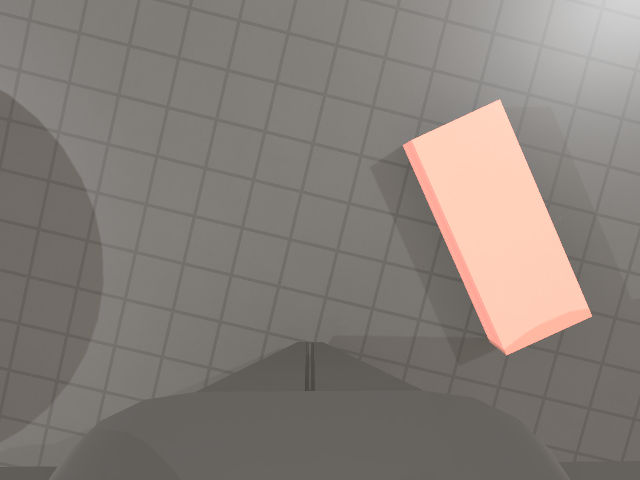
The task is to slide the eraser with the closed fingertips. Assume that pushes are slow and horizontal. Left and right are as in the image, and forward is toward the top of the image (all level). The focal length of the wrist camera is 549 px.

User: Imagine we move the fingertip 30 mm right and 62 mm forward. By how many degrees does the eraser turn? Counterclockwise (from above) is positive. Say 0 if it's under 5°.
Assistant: -23
